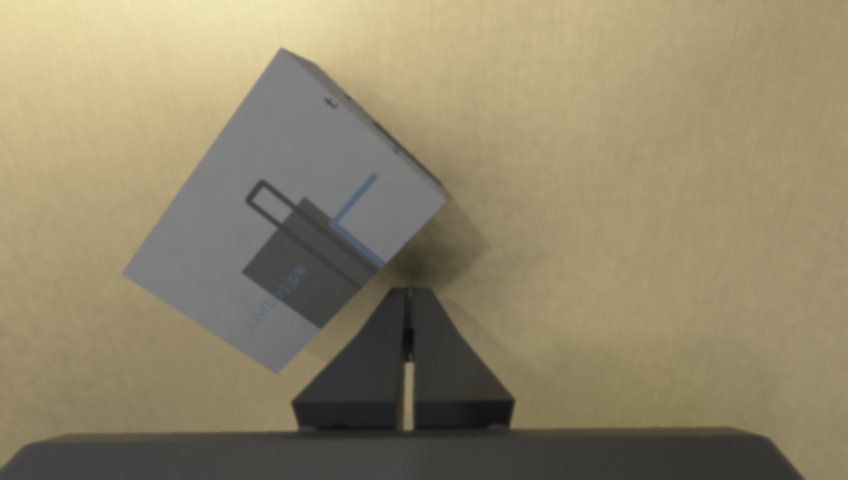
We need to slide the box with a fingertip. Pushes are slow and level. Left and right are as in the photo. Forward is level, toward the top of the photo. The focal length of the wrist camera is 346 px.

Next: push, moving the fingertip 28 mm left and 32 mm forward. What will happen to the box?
It slides, and turns counterclockwise by about 10° (seen from above).
